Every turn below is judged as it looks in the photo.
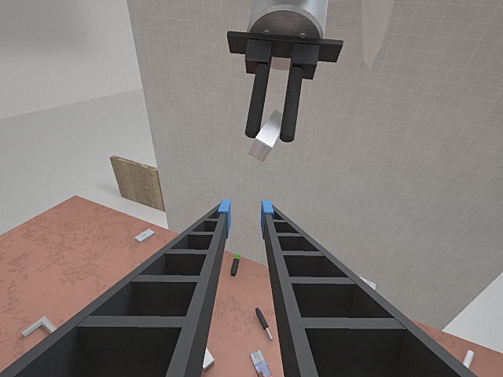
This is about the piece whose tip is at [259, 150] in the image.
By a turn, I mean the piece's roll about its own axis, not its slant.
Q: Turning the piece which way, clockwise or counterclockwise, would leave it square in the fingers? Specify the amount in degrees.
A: 22.4 degrees counterclockwise
